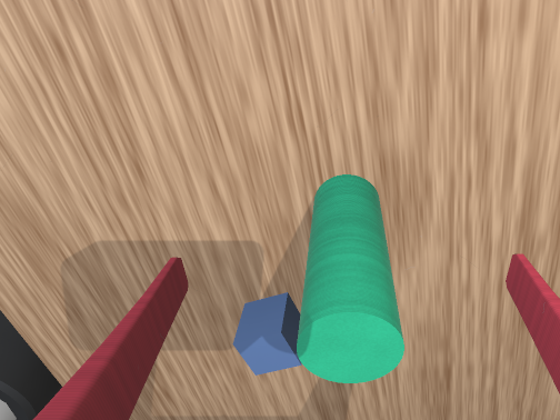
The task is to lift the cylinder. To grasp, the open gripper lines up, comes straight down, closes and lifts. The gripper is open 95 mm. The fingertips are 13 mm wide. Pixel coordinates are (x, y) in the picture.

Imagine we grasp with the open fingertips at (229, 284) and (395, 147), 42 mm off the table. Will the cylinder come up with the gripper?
No.
